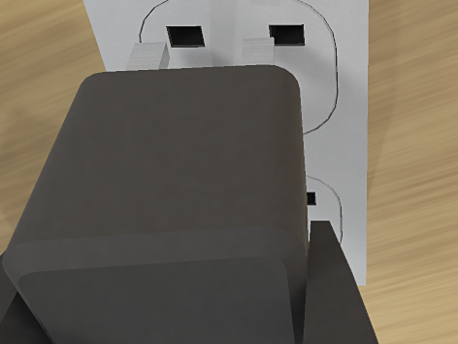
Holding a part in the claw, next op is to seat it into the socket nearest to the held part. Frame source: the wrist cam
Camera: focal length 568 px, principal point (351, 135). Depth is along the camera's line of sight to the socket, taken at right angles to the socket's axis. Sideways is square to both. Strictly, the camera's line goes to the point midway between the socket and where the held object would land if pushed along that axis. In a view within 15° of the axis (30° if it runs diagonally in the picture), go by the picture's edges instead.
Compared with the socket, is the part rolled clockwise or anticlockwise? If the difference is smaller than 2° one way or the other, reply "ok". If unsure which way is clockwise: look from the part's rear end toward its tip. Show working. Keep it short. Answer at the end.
Across its tip, its midline runs from (148, 86) to (278, 80)
Matched to the socket, that would run from (148, 87) to (278, 80)
So it's rolled about 1° clockwise
Answer: ok
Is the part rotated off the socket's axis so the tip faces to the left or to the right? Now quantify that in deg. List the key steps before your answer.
Tip at (213, 83)
50 mm back along its center line: (184, 274)
If it were straight, that would be at (154, 267)
The difference has a component of 30.3 px to the right
At about 6.72 px/mm, that's 30.3 / 6.72 = 4.5 mm
Its rear end leans asin(4.5 / 50) = 5° that way, so its tip points to the left
Answer: 5° left
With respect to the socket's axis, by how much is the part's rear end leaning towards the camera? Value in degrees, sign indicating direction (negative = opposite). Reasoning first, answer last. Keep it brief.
If it were straight, the part would be seen about 36° from end-on
It's seen about 37° from end-on
Its rear end leans 37 - 36 = 1° further from the camera, so its tip points nearer to the camera
Answer: -1
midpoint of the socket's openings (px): (242, 73)
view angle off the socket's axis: 34°
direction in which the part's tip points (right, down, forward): [-0.09, -0.66, 0.75]
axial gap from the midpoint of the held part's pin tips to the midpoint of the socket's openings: 5.0 mm
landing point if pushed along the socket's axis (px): (217, 71)
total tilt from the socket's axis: 5°
